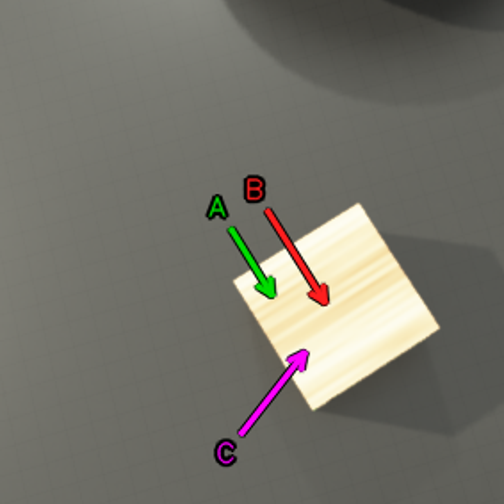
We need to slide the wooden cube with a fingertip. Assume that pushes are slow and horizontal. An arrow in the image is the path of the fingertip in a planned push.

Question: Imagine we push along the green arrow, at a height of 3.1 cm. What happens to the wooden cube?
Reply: It slides, and turns counterclockwise by about 15° (seen from above).
